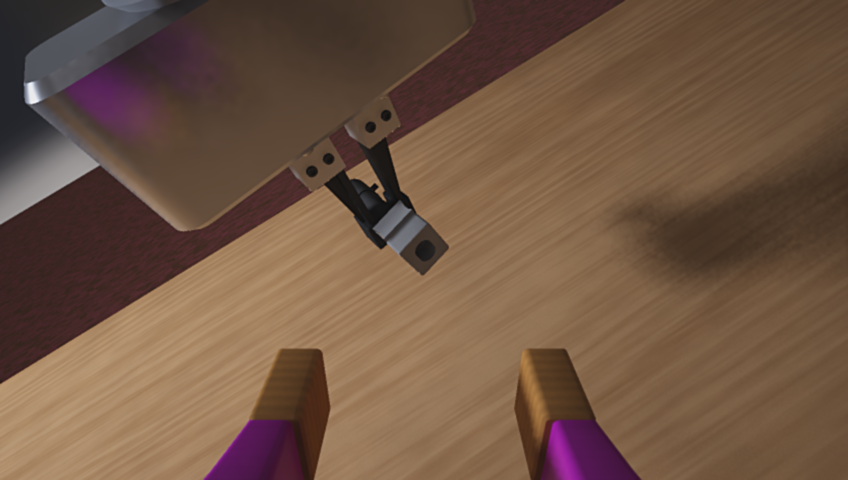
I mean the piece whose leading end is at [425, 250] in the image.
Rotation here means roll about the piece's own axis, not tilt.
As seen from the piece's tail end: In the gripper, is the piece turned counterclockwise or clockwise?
Clockwise

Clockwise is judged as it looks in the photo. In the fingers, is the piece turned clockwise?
No

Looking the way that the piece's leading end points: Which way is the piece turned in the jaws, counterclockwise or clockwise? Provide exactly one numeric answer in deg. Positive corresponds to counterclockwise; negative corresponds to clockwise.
-11

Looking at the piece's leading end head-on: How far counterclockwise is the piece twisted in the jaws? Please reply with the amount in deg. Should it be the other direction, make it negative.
11
